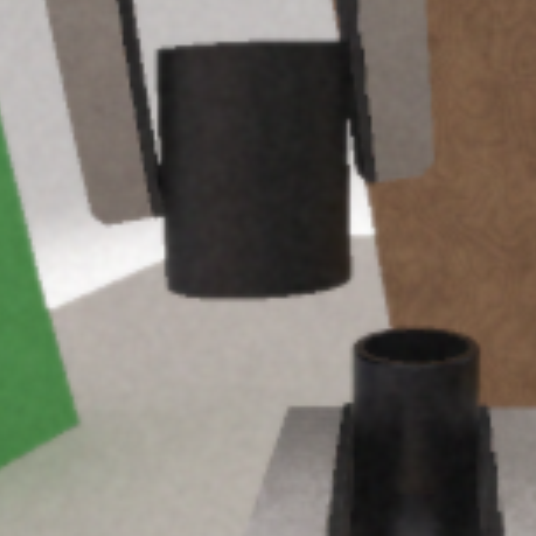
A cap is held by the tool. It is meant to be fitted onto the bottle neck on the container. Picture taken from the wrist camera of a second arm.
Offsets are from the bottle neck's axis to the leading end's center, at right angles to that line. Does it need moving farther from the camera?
No.
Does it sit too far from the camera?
Yes.
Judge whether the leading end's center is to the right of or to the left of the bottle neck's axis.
Left
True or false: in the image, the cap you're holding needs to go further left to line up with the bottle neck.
False
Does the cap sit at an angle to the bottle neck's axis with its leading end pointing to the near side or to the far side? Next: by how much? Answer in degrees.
Near side, 5°
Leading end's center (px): [258, 283]
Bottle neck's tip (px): [415, 345]
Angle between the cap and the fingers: 8°
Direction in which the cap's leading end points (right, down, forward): [0.01, 0.93, 0.37]
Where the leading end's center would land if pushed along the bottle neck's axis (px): [261, 340]
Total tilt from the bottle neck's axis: 5°
